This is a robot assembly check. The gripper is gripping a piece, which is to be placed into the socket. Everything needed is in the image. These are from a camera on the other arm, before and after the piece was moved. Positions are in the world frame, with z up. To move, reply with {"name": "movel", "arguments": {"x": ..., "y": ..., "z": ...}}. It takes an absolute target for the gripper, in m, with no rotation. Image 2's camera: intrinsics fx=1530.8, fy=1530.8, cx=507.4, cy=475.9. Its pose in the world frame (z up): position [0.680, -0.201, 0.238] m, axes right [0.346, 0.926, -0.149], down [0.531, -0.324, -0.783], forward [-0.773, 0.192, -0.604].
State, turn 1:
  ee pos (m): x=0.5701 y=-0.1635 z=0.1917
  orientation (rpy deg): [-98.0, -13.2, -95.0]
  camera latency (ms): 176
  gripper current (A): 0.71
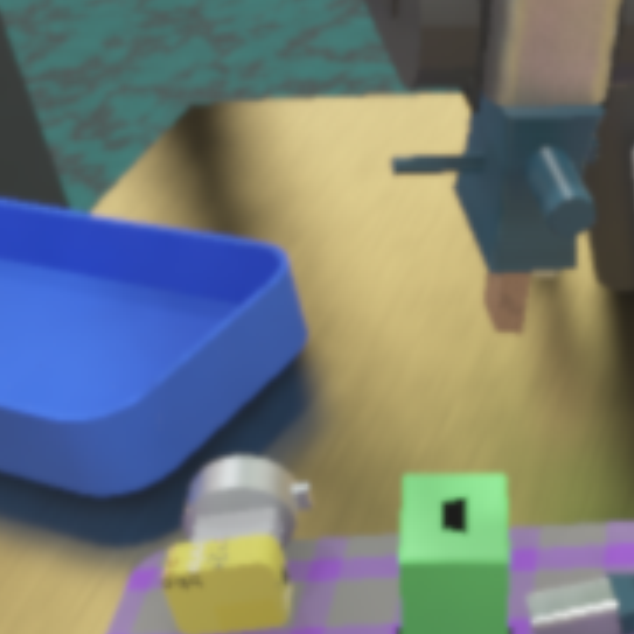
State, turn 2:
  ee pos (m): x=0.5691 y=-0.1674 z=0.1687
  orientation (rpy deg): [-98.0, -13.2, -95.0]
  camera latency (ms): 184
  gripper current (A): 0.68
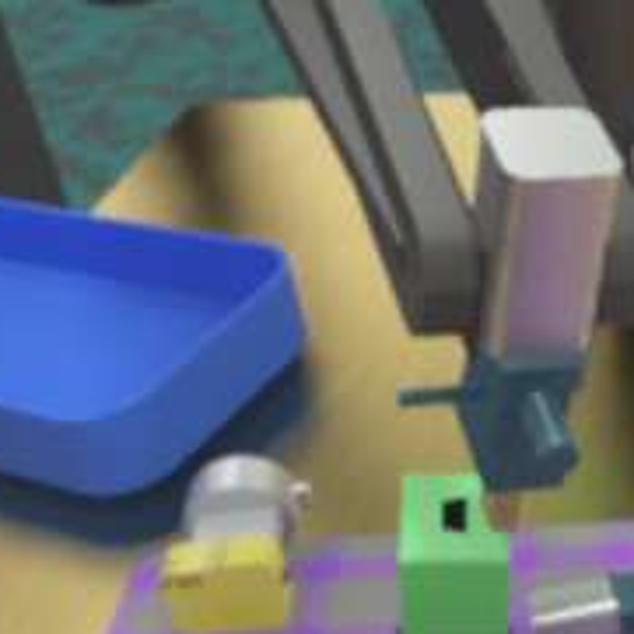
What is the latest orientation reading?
[-98.0, -13.2, -95.0]
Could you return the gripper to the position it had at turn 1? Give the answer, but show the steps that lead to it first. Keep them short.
Now at x=0.5691 y=-0.1674 z=0.1687
Move by x=0.0010 y=0.0039 z=0.0230
x: 0.5691 + 0.0010 = 0.5701
y: -0.1674 + 0.0039 = -0.1635
z: 0.1687 + 0.0230 = 0.1917
Final answer: {"name": "movel", "arguments": {"x": 0.5701, "y": -0.1635, "z": 0.1917}}
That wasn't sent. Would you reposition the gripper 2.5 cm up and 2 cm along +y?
{"name": "movel", "arguments": {"x": 0.5691, "y": -0.1474, "z": 0.1937}}
